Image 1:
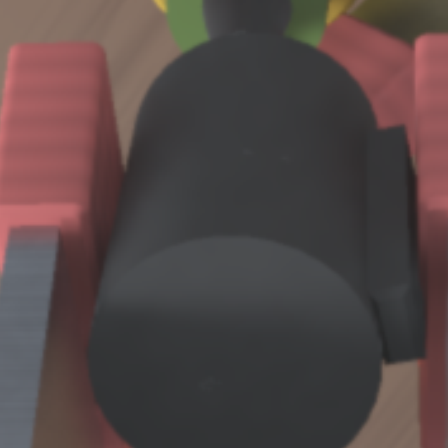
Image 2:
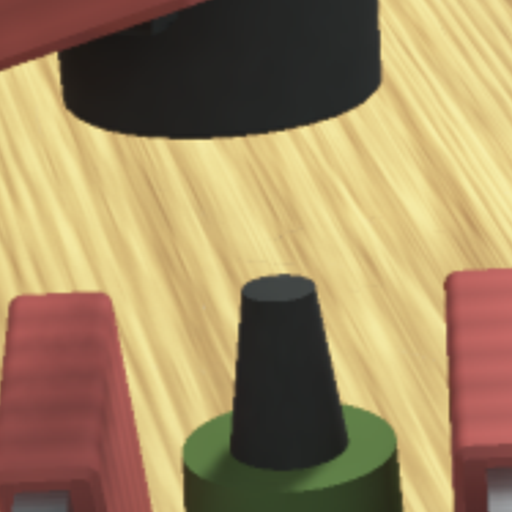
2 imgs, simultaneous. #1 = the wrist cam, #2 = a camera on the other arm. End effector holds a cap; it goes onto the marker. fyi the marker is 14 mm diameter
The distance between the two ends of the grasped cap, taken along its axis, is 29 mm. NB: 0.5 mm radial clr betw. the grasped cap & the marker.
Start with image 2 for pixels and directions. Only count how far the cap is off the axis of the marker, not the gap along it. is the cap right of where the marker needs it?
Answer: no
